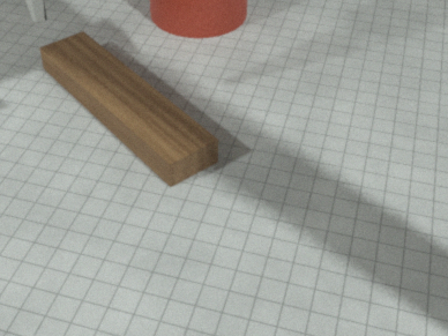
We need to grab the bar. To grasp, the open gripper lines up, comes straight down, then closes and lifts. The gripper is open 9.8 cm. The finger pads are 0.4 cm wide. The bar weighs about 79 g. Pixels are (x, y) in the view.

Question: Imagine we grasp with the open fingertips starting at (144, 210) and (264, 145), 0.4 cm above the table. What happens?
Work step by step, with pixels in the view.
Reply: Way in: clear.
Between the pads: nothing. They close 0.7 cm to the side of it.
Answer: The fingers miss it, and close on air.
